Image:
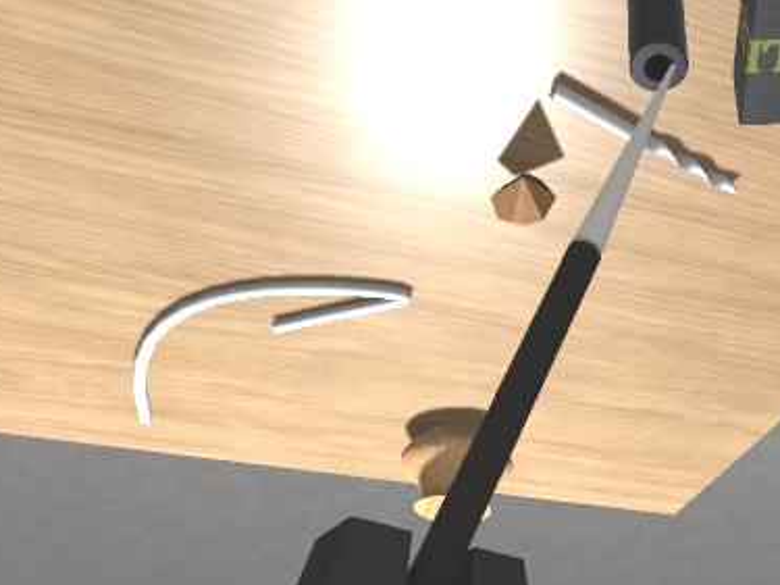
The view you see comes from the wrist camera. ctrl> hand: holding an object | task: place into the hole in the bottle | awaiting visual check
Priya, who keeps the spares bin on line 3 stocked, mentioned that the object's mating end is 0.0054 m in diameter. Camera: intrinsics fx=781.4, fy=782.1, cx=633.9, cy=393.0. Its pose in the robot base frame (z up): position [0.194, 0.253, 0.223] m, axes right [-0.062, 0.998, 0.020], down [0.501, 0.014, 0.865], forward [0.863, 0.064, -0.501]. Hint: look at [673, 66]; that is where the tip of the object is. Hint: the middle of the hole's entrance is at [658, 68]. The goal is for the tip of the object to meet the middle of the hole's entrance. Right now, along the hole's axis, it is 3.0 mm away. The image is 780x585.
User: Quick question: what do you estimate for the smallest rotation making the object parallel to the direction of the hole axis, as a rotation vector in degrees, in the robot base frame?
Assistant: [-20, -1, 0]
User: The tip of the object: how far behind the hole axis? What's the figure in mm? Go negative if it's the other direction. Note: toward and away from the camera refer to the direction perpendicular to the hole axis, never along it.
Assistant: -2.3
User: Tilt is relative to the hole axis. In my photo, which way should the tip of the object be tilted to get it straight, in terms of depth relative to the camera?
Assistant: Toward the camera
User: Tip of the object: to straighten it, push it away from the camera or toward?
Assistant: Toward
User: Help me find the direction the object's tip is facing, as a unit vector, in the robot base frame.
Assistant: [-0.01, 0.33, -0.94]
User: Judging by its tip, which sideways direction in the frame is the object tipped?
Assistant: Right
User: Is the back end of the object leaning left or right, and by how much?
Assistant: Left, 19°
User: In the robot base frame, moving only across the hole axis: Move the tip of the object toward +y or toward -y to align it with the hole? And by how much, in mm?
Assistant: -y, 2.4 mm
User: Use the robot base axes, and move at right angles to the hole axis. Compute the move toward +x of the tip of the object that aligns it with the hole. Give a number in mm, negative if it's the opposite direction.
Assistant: 2.7
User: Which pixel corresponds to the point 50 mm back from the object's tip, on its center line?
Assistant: [582, 256]
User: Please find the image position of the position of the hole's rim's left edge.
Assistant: [643, 69]
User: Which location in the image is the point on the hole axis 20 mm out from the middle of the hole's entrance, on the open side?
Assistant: [662, 139]
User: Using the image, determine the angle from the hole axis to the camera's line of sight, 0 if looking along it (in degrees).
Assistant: 37°
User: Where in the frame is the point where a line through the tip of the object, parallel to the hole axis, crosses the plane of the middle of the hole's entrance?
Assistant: [672, 56]
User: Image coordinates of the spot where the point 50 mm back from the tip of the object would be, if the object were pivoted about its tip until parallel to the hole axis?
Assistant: [687, 271]
